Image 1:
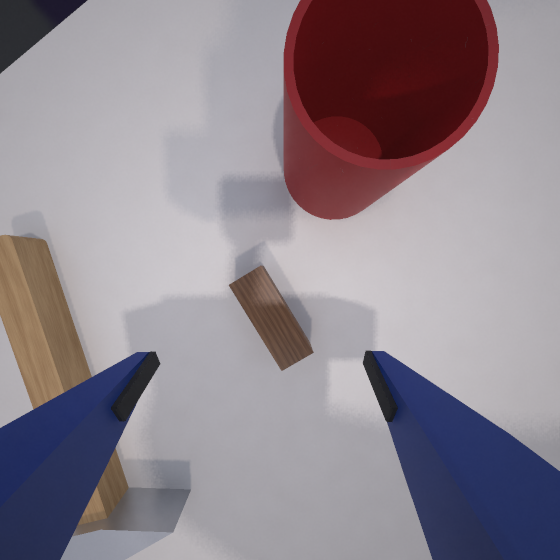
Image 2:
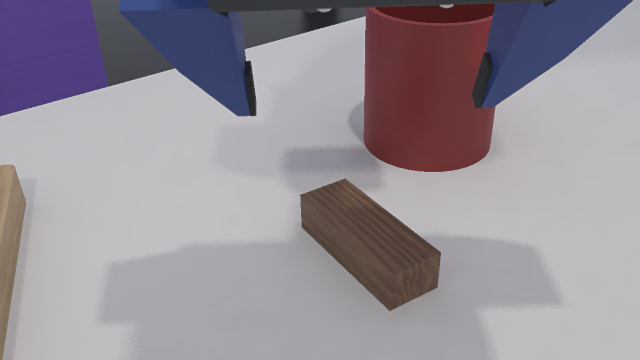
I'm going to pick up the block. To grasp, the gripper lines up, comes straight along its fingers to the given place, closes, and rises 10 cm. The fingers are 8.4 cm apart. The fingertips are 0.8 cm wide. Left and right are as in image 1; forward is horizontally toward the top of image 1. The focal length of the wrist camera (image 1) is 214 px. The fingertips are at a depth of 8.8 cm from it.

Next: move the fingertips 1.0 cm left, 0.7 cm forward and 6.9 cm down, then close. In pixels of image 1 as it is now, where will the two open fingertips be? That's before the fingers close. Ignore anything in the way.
(200, 308) and (315, 307)

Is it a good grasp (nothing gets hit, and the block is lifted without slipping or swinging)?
Yes.
